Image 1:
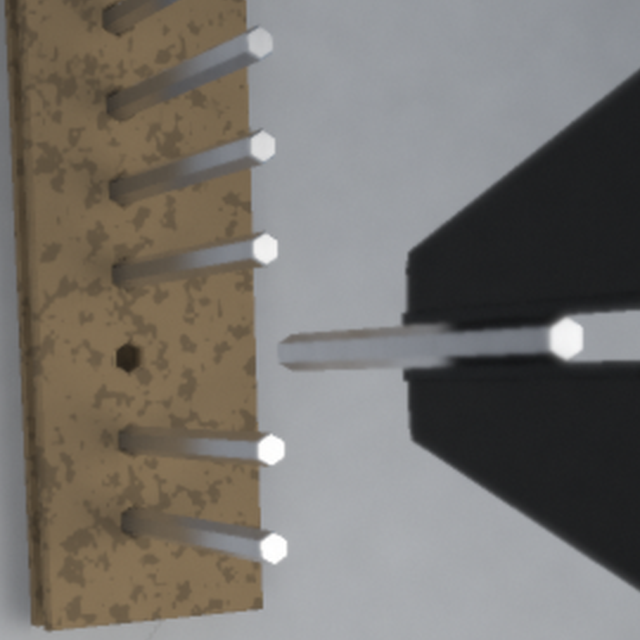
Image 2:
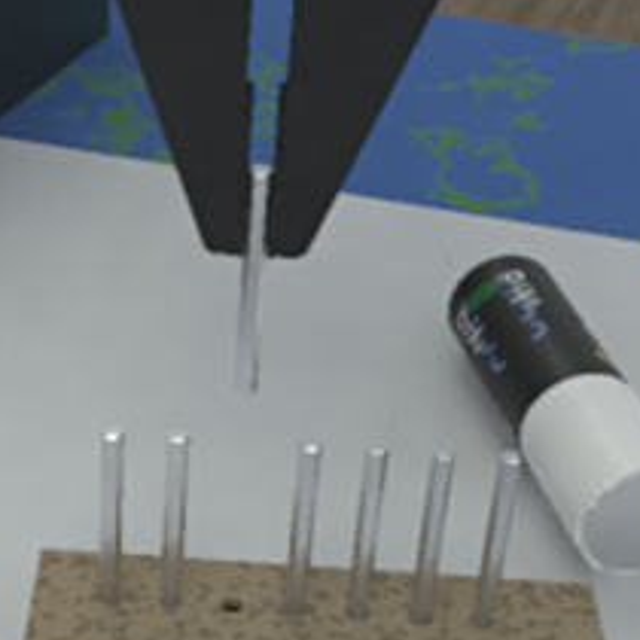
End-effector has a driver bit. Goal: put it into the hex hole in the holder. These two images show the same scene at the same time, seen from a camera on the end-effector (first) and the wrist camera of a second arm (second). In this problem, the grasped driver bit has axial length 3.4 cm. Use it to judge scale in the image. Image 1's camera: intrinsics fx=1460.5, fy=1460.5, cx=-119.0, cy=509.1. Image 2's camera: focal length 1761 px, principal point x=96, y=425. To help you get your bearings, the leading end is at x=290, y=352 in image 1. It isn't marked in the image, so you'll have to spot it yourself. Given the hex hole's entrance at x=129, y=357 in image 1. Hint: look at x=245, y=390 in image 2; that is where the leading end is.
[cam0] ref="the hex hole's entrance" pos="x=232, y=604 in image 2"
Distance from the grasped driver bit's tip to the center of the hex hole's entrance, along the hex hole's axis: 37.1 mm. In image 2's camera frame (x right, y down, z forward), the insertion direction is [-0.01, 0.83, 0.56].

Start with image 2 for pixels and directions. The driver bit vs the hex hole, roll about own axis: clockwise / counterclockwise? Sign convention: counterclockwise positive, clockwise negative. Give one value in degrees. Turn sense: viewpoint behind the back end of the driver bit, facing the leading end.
0
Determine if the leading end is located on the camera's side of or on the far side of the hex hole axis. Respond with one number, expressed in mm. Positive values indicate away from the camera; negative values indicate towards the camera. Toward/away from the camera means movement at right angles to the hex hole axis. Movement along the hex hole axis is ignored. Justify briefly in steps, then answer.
Image 2: leading end at x=245, y=390, hex hole at x=232, y=604
Image 1: leading end at x=290, y=352, hex hole at x=129, y=357
Let g be the gap along the axis, d the offset away from image 2's camera, and s the offset to the right in image 2
s ≈ -0.4 mm
In image 2 it looks 30.0 mm out along the axis: 0.77 g + 0.63 d = 30.0
In image 1 it looks 14.0 mm out along the axis: 0.42 g - 0.91 d + 0.02 s = 14.0
Solving: g = 37.4 mm, d = 1.9 mm
Answer: 1.9
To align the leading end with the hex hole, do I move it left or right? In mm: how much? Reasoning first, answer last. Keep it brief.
Leading end at x=245, y=390, hex hole at x=232, y=604
Gap along the axis ≈ 37.1 mm
Pushed straight in, it lands at x=230, y=596
Its miss has a component of 2.7 px left
Scale that way ≈ 6.62 px/mm
Offset = 2.7 / 6.62 = 0.4 mm
Answer: right, 0.4 mm
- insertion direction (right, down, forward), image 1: [-0.27, -0.08, 0.96]
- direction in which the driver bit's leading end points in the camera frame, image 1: [-0.27, -0.08, 0.96]
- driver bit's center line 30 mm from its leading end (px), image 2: x=259, y=197
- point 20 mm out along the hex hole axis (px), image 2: x=240, y=497
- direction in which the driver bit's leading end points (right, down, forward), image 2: [-0.01, 0.83, 0.56]
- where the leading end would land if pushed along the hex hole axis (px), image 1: x=114, y=361
